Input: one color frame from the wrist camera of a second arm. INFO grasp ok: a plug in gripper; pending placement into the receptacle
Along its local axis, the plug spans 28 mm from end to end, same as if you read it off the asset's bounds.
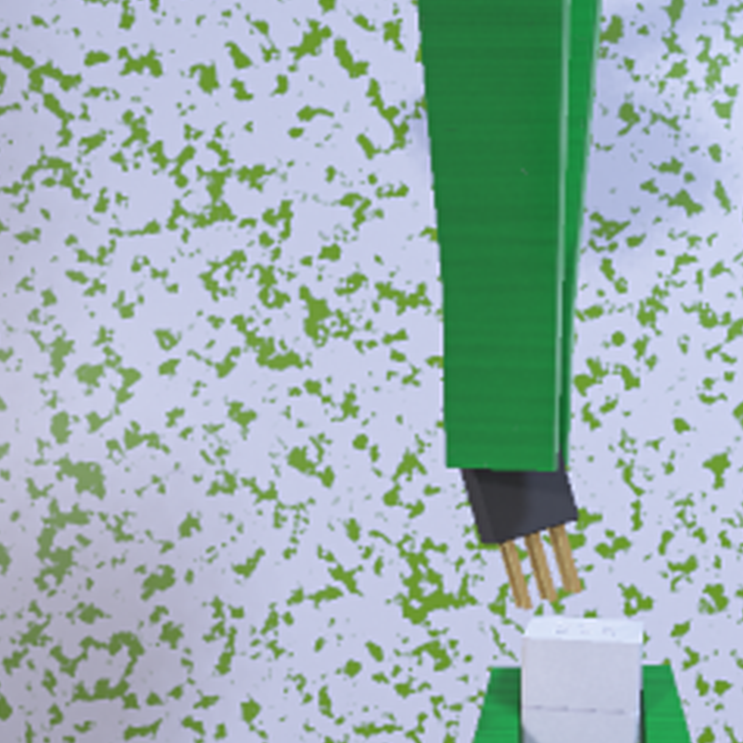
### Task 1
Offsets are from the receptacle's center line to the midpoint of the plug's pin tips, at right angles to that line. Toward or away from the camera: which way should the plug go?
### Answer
Away from the camera

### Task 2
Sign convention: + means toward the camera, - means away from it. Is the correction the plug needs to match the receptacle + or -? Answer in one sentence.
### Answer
The correction is -.

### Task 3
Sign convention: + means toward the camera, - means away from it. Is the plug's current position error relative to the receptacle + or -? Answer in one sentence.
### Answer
The error is +.

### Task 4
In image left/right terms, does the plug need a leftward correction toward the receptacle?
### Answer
No

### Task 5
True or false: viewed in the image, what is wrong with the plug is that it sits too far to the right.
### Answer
False

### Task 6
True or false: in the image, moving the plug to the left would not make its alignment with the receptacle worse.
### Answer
False

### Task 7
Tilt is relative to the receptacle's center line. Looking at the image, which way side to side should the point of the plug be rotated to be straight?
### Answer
Left

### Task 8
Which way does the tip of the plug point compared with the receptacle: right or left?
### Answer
Right
